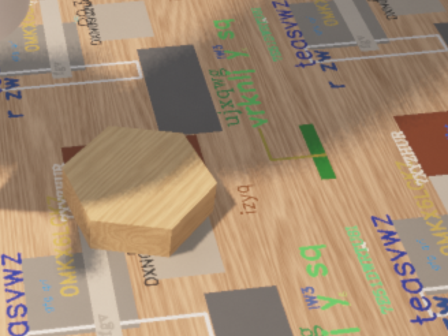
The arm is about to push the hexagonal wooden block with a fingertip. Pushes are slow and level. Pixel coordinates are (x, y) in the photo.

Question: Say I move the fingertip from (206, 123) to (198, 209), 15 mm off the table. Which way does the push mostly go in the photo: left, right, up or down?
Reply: down

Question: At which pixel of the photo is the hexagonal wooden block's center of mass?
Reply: (137, 189)

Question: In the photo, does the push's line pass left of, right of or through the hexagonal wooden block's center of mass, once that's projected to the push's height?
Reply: Right of it

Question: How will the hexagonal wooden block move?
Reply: It slides, and turns clockwise by about 25° (seen from above).
